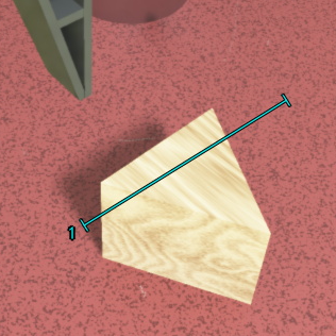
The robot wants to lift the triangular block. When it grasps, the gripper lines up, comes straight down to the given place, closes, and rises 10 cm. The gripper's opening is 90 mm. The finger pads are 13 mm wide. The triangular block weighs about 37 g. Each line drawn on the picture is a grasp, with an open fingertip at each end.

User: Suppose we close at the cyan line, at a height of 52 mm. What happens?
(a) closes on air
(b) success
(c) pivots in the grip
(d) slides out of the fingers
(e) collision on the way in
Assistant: a
